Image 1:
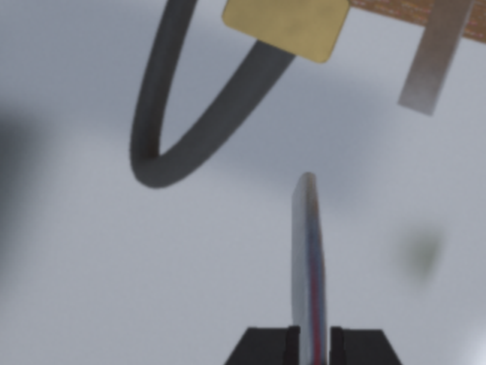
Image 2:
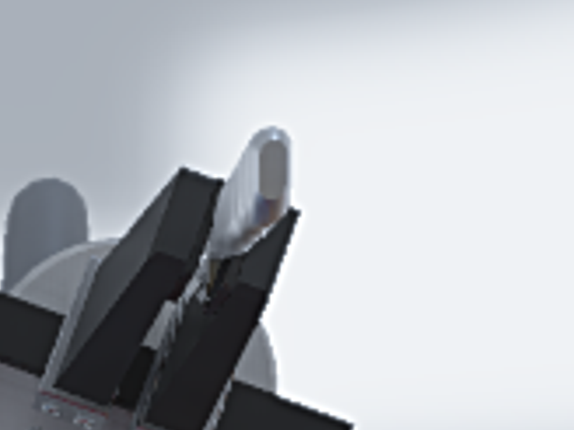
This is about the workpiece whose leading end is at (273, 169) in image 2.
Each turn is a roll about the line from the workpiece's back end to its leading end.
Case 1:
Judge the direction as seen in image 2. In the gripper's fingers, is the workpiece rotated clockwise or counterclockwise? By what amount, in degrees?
21° counterclockwise
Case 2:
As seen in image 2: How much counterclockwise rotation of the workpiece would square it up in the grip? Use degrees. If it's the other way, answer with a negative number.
-21
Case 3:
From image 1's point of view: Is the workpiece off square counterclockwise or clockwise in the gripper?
Clockwise
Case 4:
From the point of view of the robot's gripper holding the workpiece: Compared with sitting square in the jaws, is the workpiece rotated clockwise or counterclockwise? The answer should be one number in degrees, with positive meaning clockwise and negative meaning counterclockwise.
21
